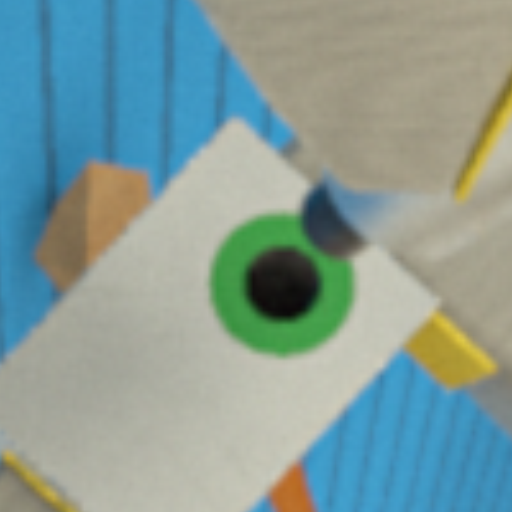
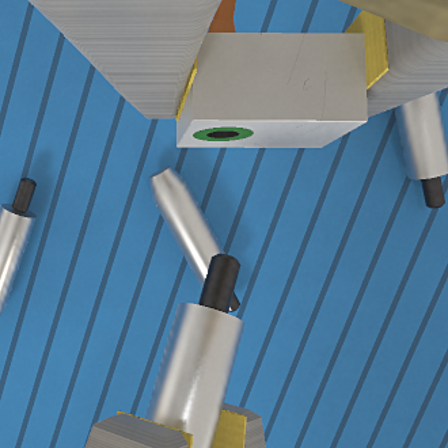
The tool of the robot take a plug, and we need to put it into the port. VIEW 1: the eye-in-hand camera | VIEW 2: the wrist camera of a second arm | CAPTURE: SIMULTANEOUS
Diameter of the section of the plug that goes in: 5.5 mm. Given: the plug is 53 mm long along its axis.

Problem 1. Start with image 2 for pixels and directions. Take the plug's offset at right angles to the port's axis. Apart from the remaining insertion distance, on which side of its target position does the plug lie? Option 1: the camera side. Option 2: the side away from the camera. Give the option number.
1

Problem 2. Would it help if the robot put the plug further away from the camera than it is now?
Yes

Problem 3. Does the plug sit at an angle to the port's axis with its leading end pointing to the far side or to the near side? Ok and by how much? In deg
far side, 13 deg

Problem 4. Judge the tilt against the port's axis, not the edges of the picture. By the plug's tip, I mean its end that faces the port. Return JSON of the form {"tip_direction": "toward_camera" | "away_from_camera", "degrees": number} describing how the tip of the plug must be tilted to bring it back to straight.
{"tip_direction": "toward_camera", "degrees": 13}

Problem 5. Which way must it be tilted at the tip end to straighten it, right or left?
left
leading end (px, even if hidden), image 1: (330, 225)
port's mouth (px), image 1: (282, 284)
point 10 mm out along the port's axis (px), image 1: (297, 255)
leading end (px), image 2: (227, 257)
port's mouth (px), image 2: (222, 134)
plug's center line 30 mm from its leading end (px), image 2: (181, 418)
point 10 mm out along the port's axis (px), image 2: (223, 186)
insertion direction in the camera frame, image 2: [0.01, -0.99, 0.10]
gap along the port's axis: 23 mm
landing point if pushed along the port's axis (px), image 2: (225, 132)
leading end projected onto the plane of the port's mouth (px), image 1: (291, 297)

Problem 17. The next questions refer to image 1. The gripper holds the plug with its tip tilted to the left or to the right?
The tip is tilted to the left.

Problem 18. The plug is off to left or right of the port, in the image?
Right
